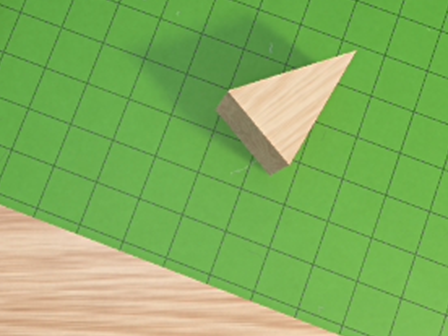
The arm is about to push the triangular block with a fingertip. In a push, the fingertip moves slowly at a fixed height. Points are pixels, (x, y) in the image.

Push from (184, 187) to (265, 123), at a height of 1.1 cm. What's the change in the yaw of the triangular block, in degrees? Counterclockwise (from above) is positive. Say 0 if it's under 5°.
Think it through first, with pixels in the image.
In the image, it goes mostly right.
The center of mass is at (280, 110).
The push's line passes through the center of mass.
Pushing right, through the center of mass, slides it with almost no turn.
Answer: 0
